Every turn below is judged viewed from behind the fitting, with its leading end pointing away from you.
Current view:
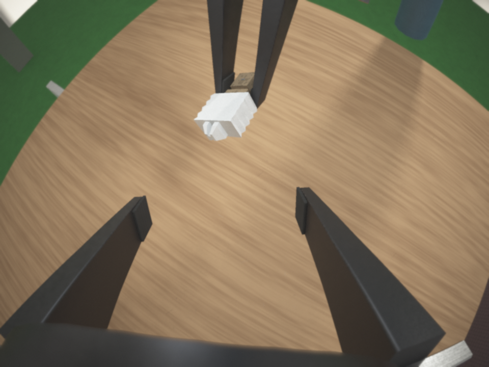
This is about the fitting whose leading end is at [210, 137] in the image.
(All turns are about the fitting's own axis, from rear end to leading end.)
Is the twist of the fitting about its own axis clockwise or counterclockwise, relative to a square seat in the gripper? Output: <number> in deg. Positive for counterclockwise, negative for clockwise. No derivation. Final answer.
-25
